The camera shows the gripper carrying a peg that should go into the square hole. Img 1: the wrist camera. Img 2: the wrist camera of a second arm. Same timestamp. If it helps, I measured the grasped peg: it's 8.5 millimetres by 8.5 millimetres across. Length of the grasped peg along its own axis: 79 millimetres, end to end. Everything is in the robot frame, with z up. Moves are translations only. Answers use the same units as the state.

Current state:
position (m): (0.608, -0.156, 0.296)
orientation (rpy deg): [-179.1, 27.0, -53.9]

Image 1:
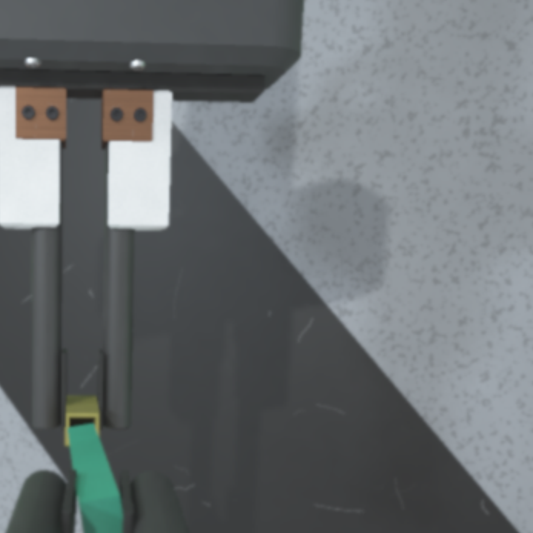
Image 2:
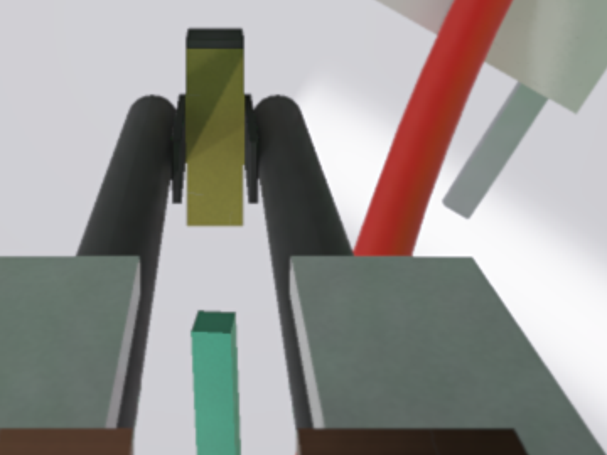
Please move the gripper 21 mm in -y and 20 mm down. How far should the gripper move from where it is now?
(0.000, -0.021, -0.020)
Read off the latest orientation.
[-179.1, 27.0, -53.9]
